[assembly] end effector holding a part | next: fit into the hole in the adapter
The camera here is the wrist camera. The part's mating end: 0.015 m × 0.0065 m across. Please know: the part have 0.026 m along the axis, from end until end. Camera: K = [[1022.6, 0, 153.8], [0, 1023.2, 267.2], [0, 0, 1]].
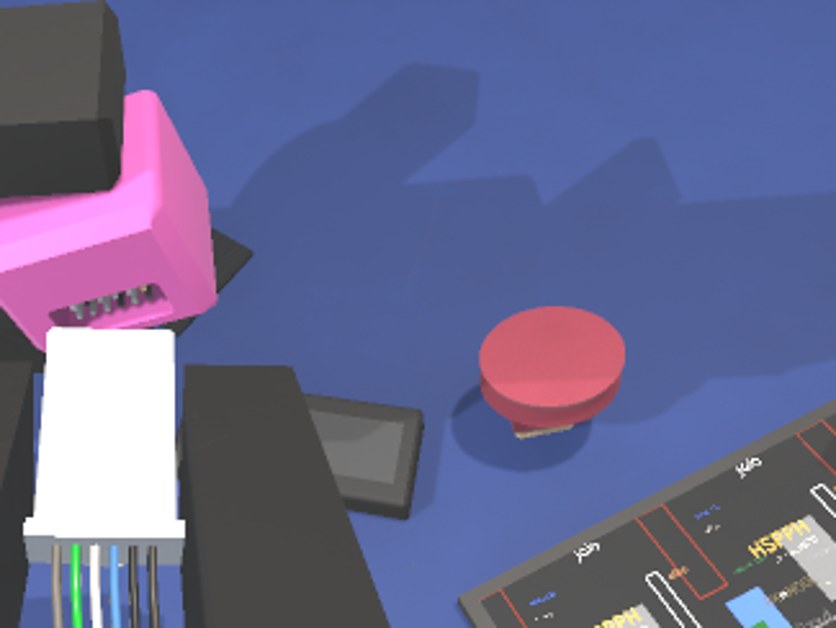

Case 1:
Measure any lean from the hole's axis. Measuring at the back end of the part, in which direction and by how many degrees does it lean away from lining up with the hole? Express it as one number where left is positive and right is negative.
+2°

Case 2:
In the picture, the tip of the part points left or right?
right

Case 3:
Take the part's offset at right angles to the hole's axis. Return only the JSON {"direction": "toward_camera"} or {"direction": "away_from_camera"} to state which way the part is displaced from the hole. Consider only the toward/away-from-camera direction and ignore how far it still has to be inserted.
{"direction": "toward_camera"}

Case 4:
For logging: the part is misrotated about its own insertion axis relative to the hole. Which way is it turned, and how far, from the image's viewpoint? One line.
clockwise 24 degrees
